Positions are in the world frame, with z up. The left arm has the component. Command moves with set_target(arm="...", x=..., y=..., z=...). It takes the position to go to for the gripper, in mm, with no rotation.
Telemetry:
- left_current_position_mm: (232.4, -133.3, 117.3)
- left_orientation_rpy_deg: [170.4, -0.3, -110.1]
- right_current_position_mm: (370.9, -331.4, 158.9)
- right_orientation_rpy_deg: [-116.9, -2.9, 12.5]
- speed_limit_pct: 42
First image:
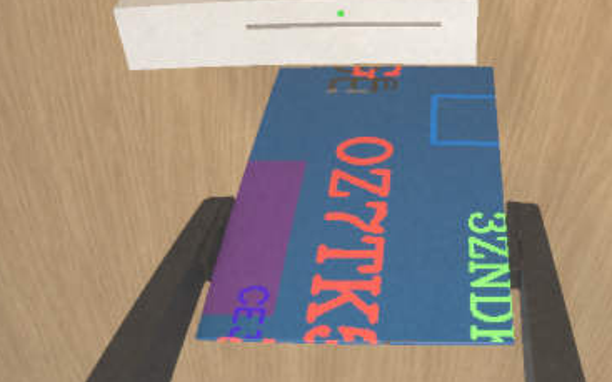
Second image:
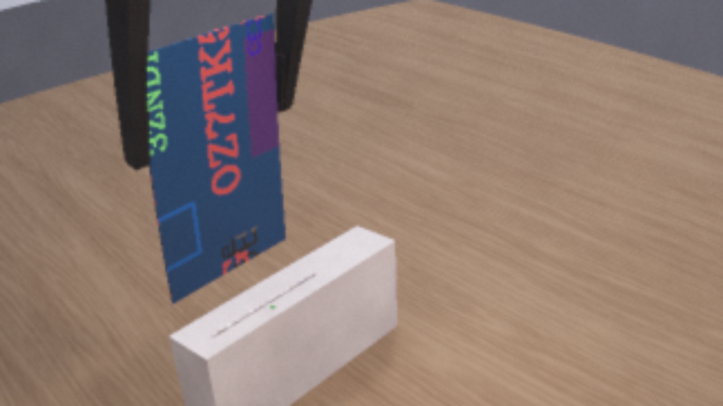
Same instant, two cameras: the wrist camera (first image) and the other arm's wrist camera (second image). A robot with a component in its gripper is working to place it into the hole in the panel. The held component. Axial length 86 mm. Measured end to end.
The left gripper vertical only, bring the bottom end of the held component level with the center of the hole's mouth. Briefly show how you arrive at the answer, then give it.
Now at (232.4, -133.3, 117.3)
Move by (0.0, 0.0, -21.7)
x: 232.4 + 0.0 = 232.4
y: -133.3 + 0.0 = -133.3
z: 117.3 - 21.7 = 95.6
Final answer: set_target(arm="left", x=232.4, y=-133.3, z=95.6)
